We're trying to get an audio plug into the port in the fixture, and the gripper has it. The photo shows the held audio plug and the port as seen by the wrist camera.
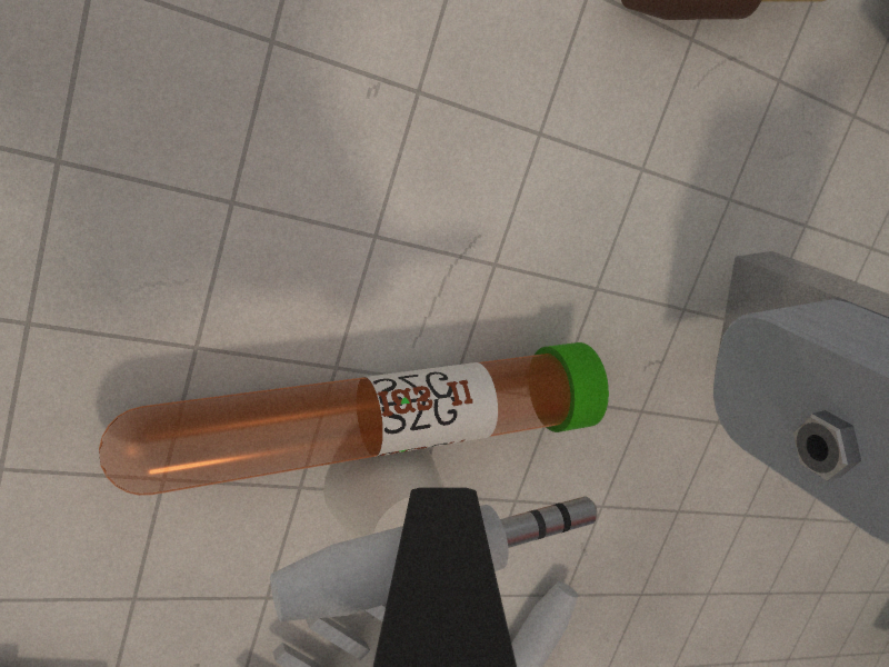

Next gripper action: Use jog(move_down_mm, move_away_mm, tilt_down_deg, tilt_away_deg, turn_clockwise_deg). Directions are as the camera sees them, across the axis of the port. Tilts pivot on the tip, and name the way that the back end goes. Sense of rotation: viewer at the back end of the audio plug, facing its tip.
jog(0.0, 0.0, 0, 0, 0)

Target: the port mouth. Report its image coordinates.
(817,447)

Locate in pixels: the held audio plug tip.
(591,509)

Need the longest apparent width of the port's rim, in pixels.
28

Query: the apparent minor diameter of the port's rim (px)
20

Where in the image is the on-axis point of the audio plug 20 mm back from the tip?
(447,549)

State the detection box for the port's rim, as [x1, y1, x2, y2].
[806, 434, 828, 461]

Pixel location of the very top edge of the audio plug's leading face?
(588,499)

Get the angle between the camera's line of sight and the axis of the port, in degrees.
45

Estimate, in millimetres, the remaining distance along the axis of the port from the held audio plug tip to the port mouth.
38.8 mm

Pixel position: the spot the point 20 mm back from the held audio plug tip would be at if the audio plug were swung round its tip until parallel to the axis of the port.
(447,548)

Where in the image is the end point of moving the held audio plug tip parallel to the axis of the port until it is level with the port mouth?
(817,447)
